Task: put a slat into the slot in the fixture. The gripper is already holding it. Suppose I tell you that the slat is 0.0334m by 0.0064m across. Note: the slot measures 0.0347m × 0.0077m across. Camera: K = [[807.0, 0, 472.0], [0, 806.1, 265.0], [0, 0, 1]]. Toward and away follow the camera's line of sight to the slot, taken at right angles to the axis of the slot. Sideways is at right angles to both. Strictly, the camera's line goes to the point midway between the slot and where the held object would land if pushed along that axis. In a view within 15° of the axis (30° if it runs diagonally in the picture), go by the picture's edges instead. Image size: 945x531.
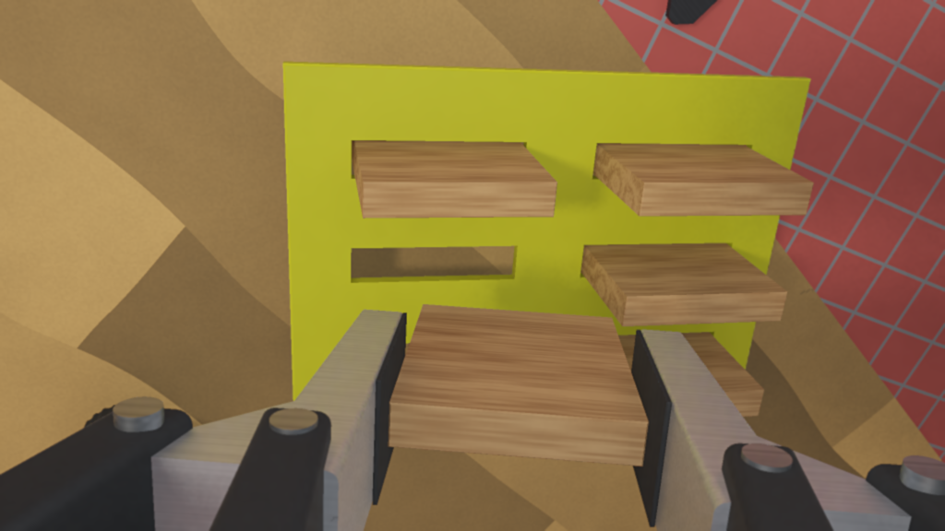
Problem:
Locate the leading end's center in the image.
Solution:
[515, 327]
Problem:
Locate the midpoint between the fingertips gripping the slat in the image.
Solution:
[516, 373]
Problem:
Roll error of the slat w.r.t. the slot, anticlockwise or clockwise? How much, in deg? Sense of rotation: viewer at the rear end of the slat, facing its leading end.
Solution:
0°
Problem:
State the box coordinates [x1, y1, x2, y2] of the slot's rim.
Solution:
[350, 245, 517, 282]
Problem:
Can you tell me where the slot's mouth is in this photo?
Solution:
[435, 264]
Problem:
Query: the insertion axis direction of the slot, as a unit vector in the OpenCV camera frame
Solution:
[-0.19, -0.40, 0.90]
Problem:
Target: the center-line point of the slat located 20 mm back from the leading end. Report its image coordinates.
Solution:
[516, 372]
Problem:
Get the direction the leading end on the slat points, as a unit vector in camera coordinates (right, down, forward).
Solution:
[0.05, -0.27, 0.96]
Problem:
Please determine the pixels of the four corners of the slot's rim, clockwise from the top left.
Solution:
[350, 248], [517, 245], [514, 279], [350, 282]
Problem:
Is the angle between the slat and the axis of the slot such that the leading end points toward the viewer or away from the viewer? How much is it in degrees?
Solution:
13° away
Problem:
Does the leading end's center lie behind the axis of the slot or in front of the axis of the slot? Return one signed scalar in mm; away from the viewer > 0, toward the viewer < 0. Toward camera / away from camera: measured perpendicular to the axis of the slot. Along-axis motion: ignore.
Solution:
4.0
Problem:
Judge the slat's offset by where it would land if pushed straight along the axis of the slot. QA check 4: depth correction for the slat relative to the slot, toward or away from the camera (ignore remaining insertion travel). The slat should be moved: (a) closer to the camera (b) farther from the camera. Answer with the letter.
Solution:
a
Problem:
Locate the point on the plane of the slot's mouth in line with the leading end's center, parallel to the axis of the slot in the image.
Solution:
[482, 262]
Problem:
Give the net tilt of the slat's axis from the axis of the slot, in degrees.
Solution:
16
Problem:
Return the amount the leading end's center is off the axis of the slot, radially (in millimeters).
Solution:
10.1
